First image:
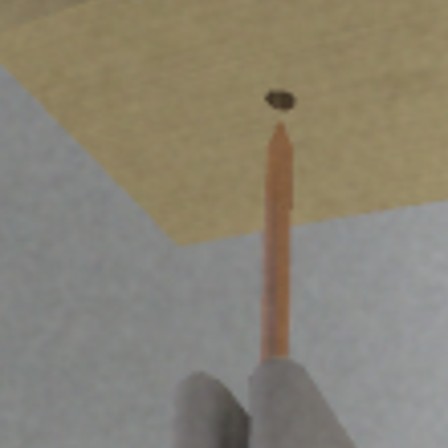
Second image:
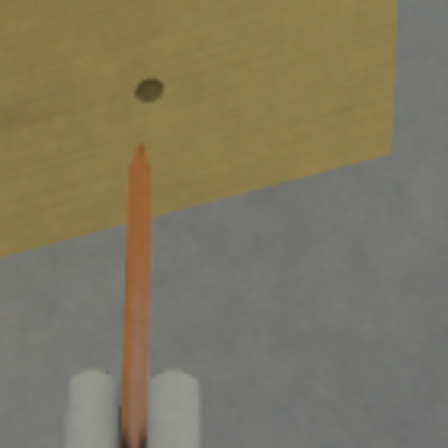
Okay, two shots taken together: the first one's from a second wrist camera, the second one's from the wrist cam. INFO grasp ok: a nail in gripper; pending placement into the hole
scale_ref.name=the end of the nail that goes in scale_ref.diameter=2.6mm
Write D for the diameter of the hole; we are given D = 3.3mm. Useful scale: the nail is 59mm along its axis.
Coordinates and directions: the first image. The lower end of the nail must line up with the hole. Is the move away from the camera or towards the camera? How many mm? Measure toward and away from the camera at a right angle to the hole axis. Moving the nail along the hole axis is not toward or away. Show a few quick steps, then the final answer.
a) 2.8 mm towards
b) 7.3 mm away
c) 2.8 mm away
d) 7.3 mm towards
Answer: The first image: tip at (280, 122), hole at (280, 100)
The second image: tip at (140, 143), hole at (149, 90)
Let g be the gap along the axis, d the offset away from the first image's camera, and s the offset to the right in the first image
s ≈ 0.6 mm
In the first image it looks 2.1 mm out along the axis: 0.76 g + 0.65 d = 2.1
In the second image it looks 4.8 mm out along the axis: 0.7 g - 0.52 d - 0.5 s = 4.8
Solving: g = 5.2 mm, d = -2.8 mm
So: c
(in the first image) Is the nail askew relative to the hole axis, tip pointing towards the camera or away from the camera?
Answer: Away
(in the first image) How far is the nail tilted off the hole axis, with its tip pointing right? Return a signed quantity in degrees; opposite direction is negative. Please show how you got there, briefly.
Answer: Tip at (280, 122)
20 mm back along its center line: (276, 276)
If it were straight, that would be at (234, 282)
The difference has a component of 38.7 px right
At about 10.98 px/mm, that's 38.7 / 10.98 = 3.5 mm
Its rear end leans asin(3.5 / 20) = 10° that way, so its tip points left
So: -10
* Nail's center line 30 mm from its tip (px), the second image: (135, 381)
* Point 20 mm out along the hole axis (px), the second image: (189, 234)
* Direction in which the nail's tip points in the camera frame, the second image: [0.01, -0.89, 0.46]
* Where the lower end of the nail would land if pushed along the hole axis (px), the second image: (131, 108)
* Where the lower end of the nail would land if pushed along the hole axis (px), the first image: (291, 85)
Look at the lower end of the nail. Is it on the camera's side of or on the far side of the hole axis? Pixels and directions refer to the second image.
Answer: Far side
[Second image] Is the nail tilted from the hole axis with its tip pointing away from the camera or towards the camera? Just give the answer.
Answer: Away
